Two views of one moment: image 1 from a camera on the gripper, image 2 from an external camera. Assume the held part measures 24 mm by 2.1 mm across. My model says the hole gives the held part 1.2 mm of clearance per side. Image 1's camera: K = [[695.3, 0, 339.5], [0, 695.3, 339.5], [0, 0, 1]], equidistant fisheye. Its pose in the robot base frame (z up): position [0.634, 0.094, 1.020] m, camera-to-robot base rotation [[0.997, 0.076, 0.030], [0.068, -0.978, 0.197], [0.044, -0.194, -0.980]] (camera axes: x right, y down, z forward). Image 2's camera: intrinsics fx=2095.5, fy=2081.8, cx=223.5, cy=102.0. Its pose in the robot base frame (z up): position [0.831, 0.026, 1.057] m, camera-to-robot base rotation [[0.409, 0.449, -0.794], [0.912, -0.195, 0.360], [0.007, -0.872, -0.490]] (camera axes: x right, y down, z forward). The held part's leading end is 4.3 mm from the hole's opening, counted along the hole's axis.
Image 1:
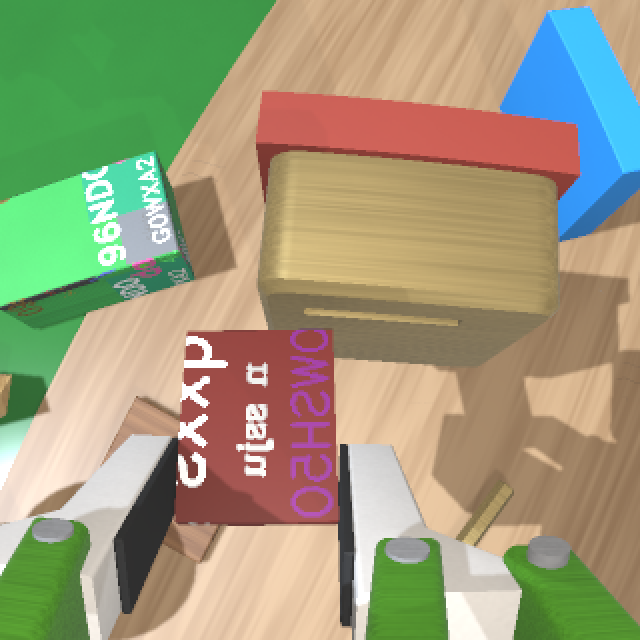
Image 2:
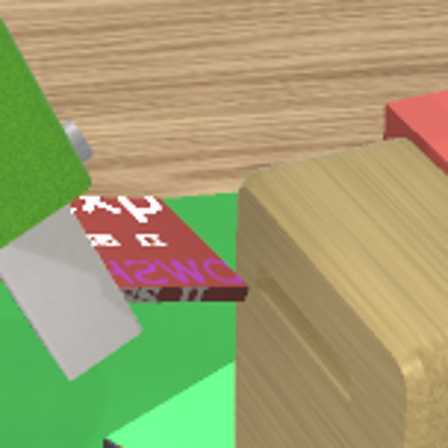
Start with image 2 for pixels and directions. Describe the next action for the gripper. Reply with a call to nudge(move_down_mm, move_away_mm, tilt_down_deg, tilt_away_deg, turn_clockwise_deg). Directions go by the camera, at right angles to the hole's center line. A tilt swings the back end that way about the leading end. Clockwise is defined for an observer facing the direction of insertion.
nudge(12.7, -15.7, 11, 15, 1)
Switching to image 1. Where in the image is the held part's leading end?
(259, 332)
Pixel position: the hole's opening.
(383, 317)
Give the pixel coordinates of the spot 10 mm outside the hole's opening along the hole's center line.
(379, 376)
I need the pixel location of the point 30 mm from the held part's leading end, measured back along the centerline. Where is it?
(256, 511)
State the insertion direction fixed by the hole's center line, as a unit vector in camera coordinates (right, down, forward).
[0.07, -0.98, 0.20]
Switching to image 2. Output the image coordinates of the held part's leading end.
(202, 247)
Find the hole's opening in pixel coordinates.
(300, 326)
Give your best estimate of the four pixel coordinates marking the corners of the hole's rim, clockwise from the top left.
(255, 257), (350, 371), (349, 401), (254, 286)
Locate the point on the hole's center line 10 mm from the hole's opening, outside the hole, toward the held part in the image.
(226, 346)
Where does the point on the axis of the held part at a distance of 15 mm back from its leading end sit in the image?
(101, 247)
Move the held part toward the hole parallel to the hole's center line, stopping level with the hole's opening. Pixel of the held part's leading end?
(232, 240)
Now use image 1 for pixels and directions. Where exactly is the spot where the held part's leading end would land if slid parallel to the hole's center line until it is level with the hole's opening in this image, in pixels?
(262, 307)
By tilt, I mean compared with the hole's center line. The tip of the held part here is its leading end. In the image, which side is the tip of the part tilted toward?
Left
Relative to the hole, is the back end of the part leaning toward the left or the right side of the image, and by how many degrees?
Toward the right side, 5 degrees
